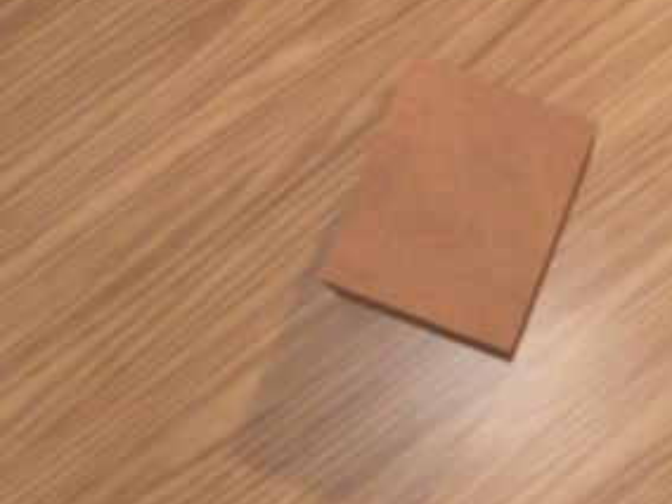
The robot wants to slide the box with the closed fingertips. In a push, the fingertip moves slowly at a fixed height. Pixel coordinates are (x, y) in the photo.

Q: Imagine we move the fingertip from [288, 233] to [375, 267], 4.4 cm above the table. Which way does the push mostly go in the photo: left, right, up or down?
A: right

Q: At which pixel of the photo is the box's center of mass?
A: [463, 213]

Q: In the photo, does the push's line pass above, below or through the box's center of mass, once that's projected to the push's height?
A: Below it

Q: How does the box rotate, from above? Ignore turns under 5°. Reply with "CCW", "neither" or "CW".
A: CCW
